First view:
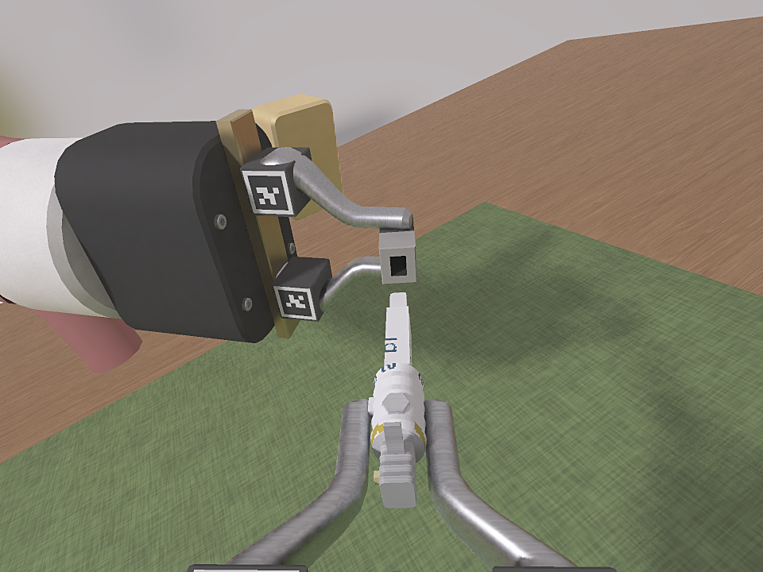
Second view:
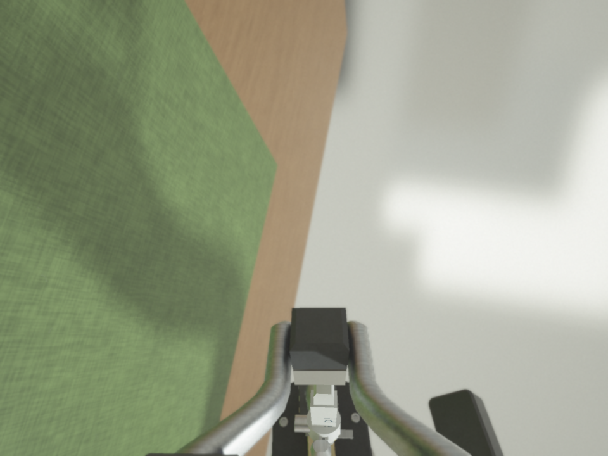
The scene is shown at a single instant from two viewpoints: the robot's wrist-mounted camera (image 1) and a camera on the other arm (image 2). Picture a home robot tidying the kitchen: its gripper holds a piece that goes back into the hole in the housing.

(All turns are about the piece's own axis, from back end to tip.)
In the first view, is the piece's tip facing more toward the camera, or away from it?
away
